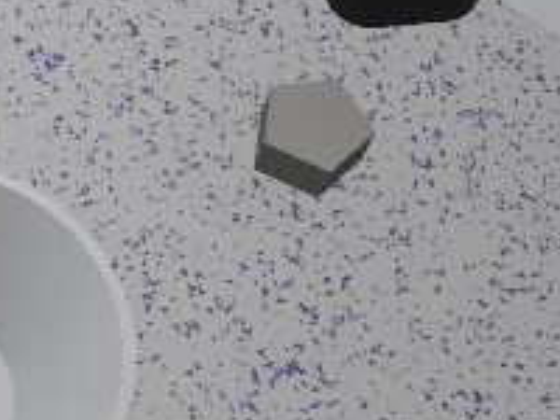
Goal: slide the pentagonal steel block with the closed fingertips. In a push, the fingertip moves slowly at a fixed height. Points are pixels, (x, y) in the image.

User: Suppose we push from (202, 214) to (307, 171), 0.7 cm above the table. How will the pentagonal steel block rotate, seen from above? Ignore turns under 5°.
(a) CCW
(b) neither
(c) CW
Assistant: a
